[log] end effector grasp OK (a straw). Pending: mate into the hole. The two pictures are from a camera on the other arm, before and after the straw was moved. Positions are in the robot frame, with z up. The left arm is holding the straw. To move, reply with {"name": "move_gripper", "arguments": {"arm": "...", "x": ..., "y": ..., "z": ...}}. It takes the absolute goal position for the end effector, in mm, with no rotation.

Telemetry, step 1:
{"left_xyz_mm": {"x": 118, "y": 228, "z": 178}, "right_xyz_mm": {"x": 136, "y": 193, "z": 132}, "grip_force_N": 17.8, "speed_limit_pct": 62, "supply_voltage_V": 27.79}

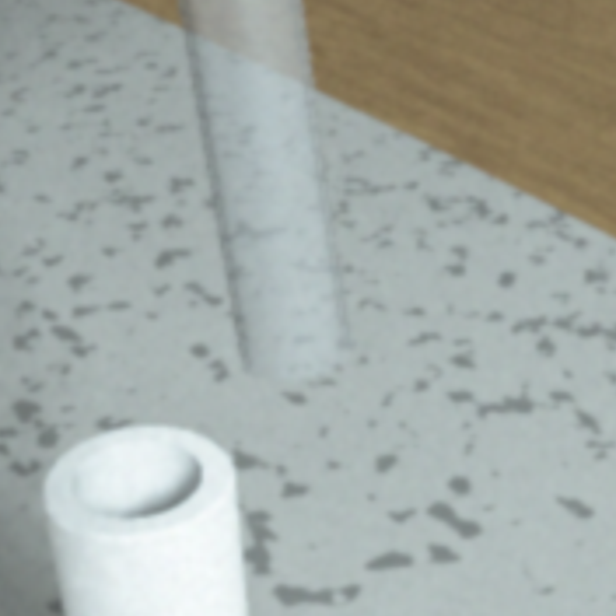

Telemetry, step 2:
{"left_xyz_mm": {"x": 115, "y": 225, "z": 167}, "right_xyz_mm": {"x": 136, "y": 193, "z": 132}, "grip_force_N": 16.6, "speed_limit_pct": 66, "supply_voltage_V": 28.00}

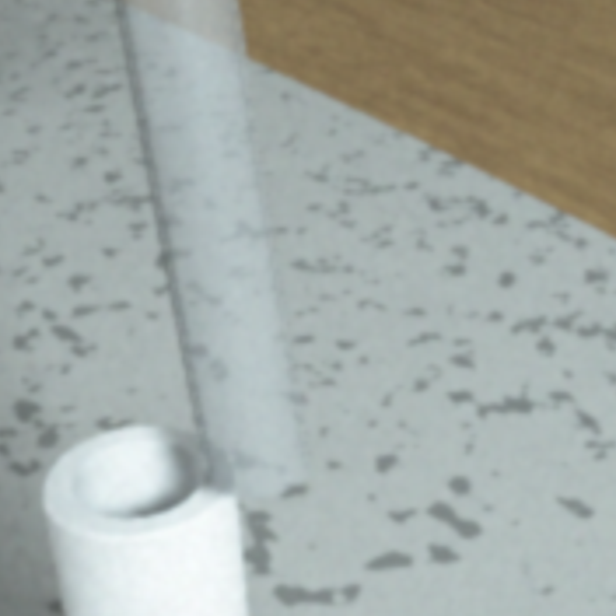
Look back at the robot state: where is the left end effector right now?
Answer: {"x": 115, "y": 225, "z": 167}

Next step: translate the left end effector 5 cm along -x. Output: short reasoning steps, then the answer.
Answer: Now at {"x": 115, "y": 225, "z": 167}
Move by {"x": -50, "y": 0, "z": 0}
x: 115 - 50 = 65
y: 225 + 0 = 225
z: 167 + 0 = 167
So: {"name": "move_gripper", "arguments": {"arm": "left", "x": 65, "y": 225, "z": 167}}
